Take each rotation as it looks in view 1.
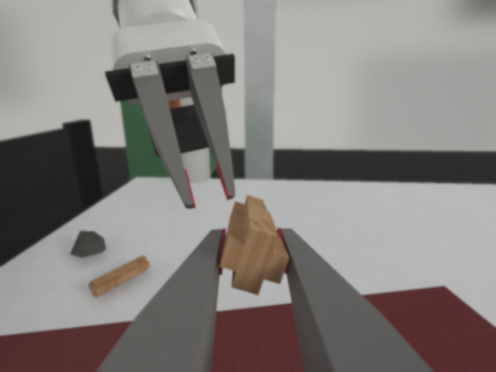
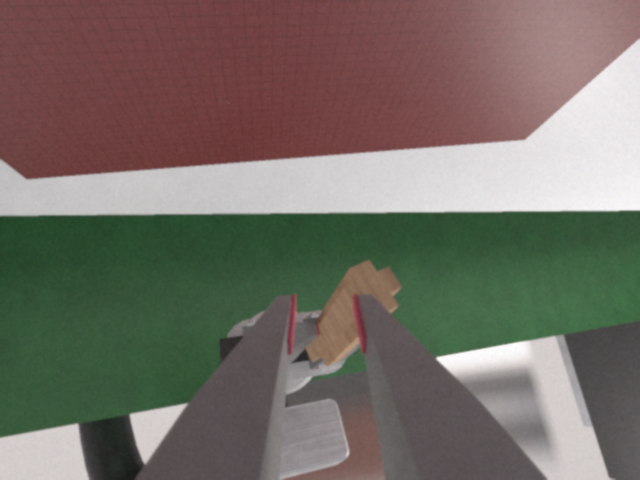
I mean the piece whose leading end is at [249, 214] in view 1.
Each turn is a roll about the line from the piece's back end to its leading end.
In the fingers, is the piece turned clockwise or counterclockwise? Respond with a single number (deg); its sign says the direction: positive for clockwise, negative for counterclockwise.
18

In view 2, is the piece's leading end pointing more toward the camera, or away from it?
toward
